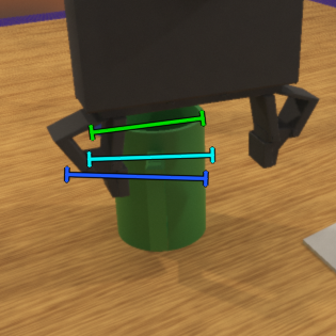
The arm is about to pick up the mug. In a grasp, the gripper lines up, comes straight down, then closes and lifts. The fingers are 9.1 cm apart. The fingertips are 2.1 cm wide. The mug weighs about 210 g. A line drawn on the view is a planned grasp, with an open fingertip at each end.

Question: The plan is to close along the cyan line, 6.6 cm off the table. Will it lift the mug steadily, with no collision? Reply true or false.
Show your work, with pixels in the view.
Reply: Open fingertips: [89, 159] and [212, 155]
Way in: clear.
The fingers overlap it by 3.2 cm from their tips.
Width at the pads: 6.9 cm
Once gripped, the pads press on it head-on.
Weight: about 210 g
Center of mass: [159, 183], 0.3 cm horizontally from the middle of where it's gripped
The pads can hold that.
Answer: true
